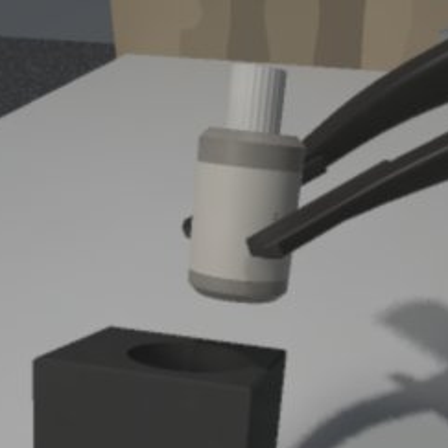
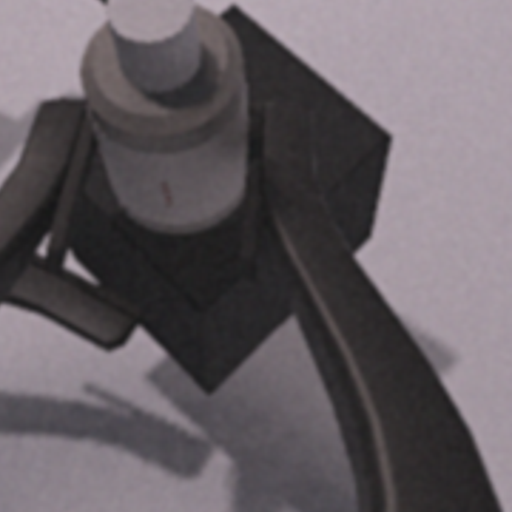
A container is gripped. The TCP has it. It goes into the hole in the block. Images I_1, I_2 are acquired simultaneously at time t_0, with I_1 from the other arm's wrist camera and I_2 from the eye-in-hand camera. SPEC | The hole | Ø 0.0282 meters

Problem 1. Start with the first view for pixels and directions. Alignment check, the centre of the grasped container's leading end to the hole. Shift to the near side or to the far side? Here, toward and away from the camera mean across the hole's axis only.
near side

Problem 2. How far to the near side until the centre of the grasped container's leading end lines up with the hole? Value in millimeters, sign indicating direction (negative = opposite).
4

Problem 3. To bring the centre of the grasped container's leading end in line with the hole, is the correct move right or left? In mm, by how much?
9 mm left

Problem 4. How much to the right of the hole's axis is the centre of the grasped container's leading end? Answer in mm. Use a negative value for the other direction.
9

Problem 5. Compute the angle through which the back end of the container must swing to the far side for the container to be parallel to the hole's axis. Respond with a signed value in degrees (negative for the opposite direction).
2

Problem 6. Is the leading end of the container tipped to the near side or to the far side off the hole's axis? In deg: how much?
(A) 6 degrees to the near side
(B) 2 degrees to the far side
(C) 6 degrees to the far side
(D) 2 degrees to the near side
B
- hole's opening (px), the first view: [189, 356]
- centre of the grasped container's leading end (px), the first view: [236, 294]
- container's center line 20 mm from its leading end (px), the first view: [246, 202]
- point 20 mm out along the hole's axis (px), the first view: [195, 266]
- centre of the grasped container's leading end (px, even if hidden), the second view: [182, 174]
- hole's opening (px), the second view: [194, 157]
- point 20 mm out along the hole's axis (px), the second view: [189, 99]
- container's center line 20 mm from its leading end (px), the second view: [170, 110]
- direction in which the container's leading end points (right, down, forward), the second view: [0.01, 0.57, 0.82]
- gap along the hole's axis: 14 mm
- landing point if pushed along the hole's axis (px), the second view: [186, 212]
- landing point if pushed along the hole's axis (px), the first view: [231, 355]
